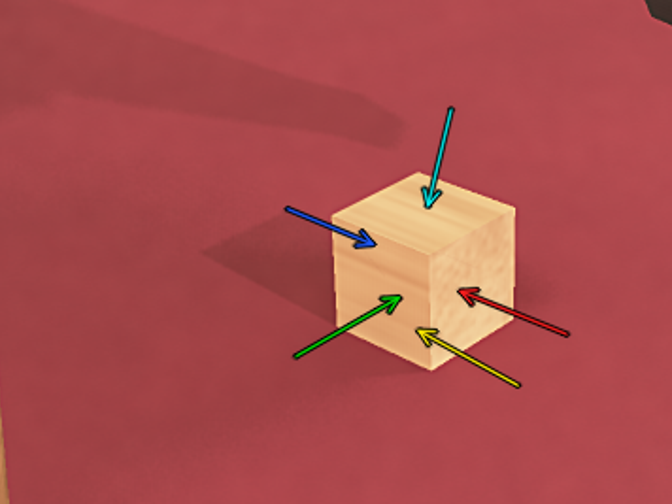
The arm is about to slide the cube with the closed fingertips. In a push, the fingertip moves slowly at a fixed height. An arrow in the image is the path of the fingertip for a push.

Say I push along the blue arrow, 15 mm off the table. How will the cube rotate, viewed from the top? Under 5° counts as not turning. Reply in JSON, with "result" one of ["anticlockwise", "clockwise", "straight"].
{"result": "anticlockwise"}
